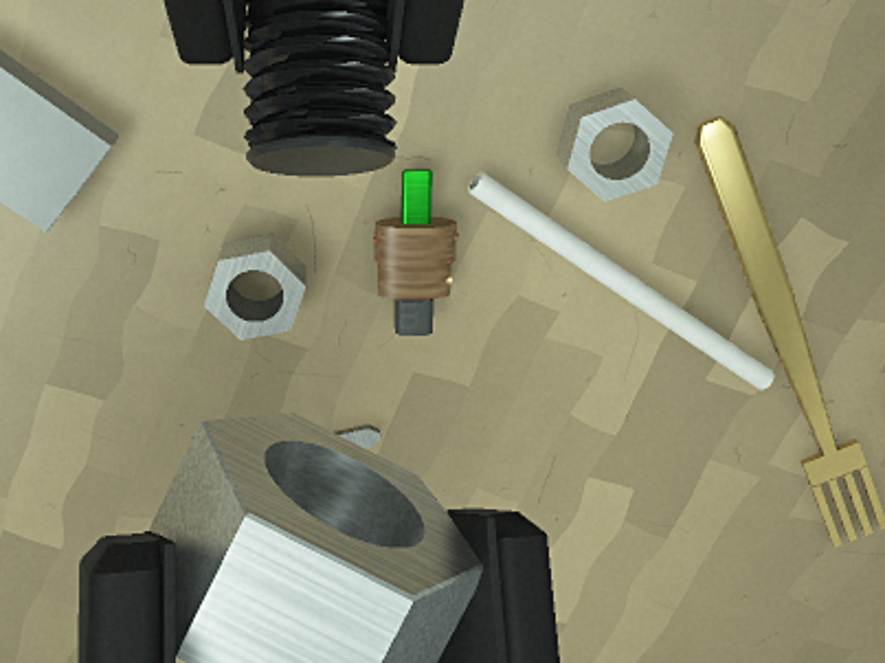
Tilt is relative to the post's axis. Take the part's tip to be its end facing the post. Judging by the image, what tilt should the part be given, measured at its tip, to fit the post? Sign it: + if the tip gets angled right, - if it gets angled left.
-26.7°
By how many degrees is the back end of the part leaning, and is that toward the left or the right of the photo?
26.7°, toward the left.
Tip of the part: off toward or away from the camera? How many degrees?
Toward, 18.4°
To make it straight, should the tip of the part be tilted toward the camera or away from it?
The tip should be tilted 18.4° away from the camera.
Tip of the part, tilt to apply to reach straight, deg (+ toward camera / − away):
-18.4°
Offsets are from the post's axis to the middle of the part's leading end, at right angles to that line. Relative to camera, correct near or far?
Far
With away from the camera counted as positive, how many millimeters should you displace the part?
4.4 mm
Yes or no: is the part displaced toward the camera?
Yes
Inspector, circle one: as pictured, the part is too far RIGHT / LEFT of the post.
Right
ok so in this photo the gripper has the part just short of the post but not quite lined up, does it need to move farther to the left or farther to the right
farther to the left
